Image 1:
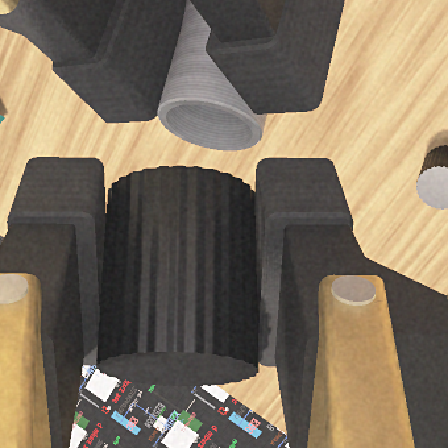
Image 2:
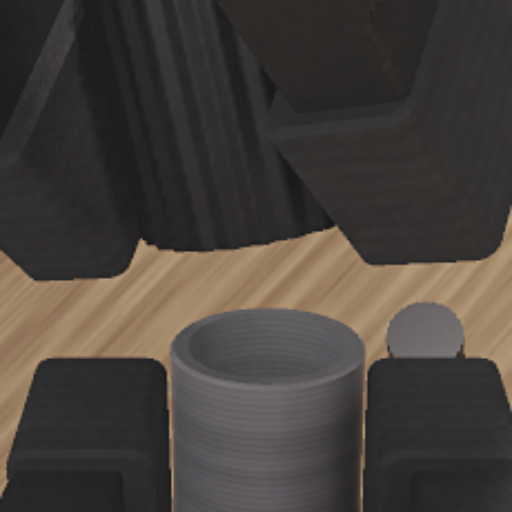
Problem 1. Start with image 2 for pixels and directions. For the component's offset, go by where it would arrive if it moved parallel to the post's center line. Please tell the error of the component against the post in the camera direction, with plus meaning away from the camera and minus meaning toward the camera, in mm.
-1.6 mm

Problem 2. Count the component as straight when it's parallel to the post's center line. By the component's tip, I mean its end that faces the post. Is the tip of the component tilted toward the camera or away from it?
toward

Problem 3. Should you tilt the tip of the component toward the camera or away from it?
away

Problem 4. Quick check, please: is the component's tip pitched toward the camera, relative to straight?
Yes

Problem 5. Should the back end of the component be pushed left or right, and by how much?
Right, 12.1°

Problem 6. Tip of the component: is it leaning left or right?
Right.
